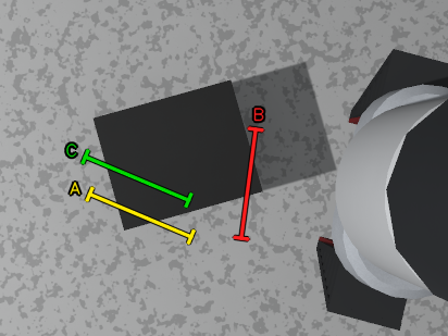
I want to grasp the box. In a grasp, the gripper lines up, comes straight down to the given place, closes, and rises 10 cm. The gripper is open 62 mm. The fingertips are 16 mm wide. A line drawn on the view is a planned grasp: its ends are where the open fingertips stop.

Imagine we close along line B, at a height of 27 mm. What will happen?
It slips out as the fingers close.
